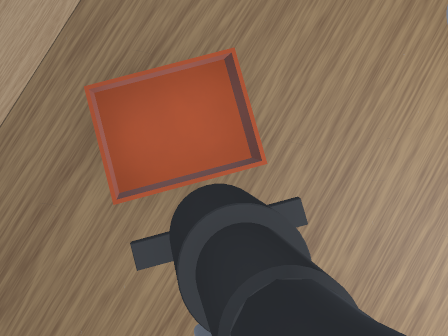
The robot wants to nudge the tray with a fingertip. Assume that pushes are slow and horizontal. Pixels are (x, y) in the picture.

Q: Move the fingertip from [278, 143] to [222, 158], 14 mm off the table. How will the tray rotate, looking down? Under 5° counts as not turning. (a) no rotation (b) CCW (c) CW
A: c
